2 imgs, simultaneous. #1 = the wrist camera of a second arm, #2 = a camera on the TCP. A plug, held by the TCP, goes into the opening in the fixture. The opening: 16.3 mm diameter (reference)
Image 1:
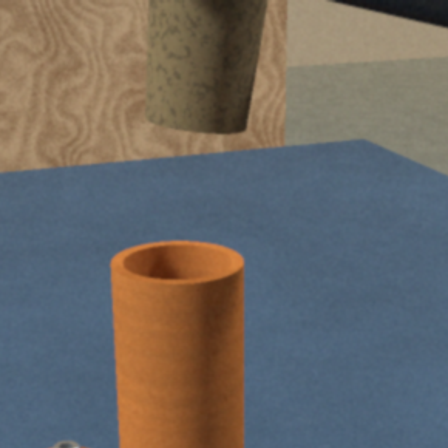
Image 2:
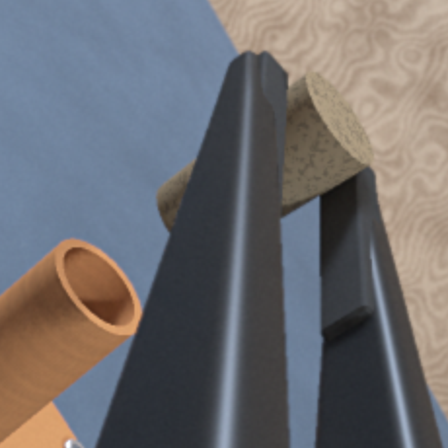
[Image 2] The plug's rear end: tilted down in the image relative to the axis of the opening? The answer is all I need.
yes
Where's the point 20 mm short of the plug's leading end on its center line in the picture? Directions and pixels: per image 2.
(282, 156)
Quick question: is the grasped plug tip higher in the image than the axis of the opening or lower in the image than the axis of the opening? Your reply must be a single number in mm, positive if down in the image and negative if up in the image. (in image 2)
+1.2
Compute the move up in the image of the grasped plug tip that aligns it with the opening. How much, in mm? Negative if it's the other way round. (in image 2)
+1.2
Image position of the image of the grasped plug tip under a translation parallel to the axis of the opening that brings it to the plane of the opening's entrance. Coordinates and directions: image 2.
(97, 297)
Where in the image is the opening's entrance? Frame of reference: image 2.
(99, 286)
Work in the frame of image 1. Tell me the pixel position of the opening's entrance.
(177, 261)
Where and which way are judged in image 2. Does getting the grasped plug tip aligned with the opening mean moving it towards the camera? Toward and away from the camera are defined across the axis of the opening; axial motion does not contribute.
no
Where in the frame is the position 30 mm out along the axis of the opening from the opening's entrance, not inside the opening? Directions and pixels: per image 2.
(227, 177)
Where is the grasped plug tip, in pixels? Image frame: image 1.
(196, 123)
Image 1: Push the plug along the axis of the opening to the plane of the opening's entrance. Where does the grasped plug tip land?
(198, 262)
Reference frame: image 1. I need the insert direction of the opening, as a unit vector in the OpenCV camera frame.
[-0.01, 0.91, 0.41]
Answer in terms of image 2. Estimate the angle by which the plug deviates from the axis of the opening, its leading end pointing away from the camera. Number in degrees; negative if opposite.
+4
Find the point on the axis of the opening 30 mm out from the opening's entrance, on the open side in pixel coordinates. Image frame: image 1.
(172, 55)
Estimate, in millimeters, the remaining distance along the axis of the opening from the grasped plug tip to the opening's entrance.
20.8 mm
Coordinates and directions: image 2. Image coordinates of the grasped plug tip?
(186, 222)
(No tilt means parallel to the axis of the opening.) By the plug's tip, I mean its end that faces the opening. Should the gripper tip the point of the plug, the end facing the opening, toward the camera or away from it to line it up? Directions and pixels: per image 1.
Away from it
